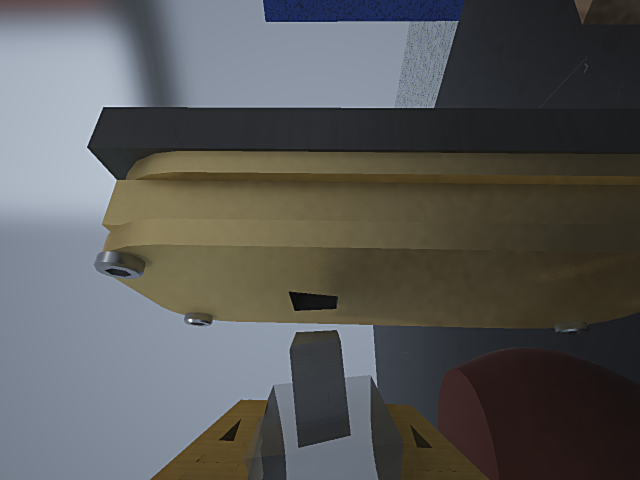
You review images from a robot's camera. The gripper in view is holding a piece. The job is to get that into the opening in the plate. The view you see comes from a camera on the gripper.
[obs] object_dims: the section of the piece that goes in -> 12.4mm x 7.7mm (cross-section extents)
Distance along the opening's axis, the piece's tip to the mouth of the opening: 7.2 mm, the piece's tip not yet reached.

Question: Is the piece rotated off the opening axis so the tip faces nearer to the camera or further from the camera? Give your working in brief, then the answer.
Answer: If it were straight, the piece would be seen about 80° from end-on
It's seen about 100° from end-on
Its tail end leans 100 - 80 = 20° further from the camera, so its tip points nearer to the camera
So: nearer
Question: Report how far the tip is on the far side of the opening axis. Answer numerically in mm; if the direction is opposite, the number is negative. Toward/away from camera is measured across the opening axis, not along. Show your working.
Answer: Tip at (315, 336), opening at (314, 302)
Gap along the axis ≈ 7.2 mm
Pushed straight in, it lands at (317, 293)
Its miss has a component of 9.2 px nearer to the camera
Scale that way ≈ 1.55 px/mm
Offset = 9.2 / 1.55 = 5.9 mm
So: -5.9
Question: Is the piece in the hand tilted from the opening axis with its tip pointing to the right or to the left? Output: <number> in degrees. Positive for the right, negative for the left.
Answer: -8
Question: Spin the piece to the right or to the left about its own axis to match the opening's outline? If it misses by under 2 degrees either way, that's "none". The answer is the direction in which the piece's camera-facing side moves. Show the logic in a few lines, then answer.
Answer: Across its tip, its midline runs from (293, 338) to (337, 333)
Matched to the opening, that would run from (293, 338) to (337, 333)
So it's rolled about 0°
So: none
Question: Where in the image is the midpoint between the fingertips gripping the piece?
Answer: (324, 422)
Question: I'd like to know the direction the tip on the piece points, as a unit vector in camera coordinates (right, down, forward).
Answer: [-0.10, -0.99, 0.10]
